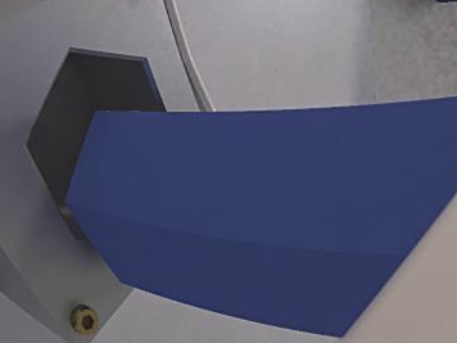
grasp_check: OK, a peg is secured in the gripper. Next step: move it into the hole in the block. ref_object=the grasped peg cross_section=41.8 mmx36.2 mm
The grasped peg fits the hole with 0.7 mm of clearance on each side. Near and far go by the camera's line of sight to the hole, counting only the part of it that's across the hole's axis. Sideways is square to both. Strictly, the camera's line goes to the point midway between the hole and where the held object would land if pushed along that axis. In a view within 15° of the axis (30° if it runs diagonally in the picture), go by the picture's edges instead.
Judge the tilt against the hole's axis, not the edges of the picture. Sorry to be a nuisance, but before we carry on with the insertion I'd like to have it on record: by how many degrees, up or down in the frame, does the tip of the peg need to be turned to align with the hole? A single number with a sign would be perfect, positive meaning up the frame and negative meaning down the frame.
+6°
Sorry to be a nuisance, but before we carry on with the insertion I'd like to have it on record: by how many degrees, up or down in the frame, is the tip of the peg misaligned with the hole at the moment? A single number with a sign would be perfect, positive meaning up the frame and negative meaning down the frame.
-6°
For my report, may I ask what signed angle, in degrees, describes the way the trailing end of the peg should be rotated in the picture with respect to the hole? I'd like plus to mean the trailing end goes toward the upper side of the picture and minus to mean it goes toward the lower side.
-6°
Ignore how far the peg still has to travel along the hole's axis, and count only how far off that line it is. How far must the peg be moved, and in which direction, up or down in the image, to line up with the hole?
8.3 mm up
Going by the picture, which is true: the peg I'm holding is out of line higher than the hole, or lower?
lower
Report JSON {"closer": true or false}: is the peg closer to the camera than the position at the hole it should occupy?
{"closer": false}
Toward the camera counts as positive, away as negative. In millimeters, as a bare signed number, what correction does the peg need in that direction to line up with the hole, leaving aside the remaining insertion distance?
8.1
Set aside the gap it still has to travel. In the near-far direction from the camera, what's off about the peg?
It's too far from the camera.
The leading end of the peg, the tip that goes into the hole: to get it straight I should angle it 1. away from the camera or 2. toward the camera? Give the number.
2
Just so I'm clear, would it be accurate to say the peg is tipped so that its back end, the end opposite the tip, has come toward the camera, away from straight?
Yes
